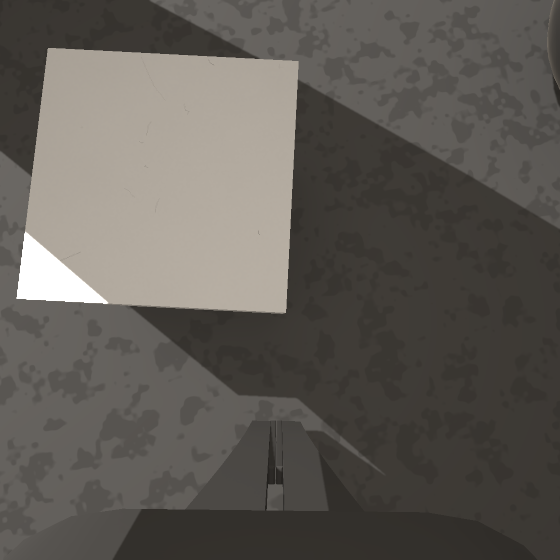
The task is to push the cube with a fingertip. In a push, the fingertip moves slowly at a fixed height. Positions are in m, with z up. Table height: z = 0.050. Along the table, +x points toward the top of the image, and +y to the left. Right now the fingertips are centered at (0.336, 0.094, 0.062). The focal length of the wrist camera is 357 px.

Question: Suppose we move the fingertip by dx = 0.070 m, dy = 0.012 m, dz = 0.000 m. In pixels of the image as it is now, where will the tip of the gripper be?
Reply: (246, 242)

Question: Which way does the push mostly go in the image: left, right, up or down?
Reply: up

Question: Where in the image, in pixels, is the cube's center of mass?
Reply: (193, 212)

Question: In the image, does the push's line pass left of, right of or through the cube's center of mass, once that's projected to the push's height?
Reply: Right of it

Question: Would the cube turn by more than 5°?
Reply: Yes.

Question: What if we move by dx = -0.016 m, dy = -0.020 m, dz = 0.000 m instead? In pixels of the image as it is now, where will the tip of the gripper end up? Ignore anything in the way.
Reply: (331, 470)
